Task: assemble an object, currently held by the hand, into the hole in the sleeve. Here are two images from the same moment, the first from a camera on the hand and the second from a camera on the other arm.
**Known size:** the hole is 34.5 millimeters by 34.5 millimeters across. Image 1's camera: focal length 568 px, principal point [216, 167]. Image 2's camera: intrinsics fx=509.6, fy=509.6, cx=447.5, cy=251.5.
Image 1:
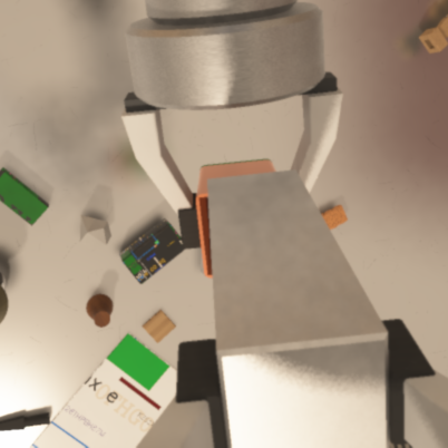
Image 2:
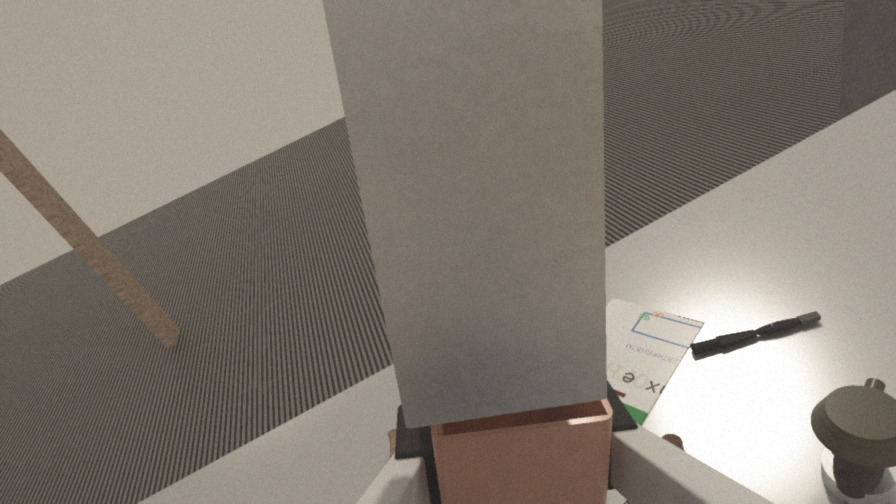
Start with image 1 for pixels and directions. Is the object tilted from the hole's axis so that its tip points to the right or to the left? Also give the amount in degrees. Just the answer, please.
left, 1 deg
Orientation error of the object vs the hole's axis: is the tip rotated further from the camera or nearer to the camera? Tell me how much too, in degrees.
nearer, 5 deg
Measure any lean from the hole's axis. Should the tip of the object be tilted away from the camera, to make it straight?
Yes
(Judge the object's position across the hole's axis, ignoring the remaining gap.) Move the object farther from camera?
Yes
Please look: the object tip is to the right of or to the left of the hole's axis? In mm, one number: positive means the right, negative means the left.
+6
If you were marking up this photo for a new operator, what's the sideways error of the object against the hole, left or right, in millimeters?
Right, 6 mm
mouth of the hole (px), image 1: [244, 233]
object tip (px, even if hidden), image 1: [254, 214]
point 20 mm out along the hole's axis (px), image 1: [246, 249]
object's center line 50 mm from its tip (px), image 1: [270, 274]
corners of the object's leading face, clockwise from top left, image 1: [209, 180], [293, 171], [297, 247], [218, 256]
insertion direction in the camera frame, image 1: [0.00, -0.21, 0.98]
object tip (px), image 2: [492, 360]
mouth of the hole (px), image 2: [507, 369]
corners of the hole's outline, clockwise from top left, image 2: [430, 334], [561, 318], [608, 414], [437, 436]
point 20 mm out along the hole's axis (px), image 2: [503, 296]
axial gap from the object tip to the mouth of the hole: 12 mm
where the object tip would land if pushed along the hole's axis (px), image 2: [495, 407]
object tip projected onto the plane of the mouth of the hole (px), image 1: [252, 206]
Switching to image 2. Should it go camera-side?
No.
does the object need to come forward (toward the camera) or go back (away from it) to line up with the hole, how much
back, 12 mm
